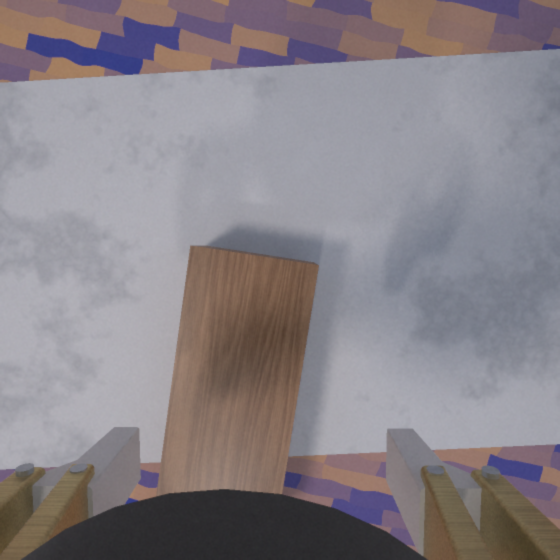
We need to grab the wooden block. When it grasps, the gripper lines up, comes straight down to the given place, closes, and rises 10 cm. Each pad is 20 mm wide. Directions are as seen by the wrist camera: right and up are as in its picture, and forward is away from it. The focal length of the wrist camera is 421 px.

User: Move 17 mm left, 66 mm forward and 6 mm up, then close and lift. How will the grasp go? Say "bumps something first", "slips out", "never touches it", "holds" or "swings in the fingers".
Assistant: holds

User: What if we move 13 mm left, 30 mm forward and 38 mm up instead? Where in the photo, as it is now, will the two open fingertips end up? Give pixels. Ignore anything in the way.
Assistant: (133, 337) and (339, 337)

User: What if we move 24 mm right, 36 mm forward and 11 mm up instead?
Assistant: (220, 394) and (419, 395)
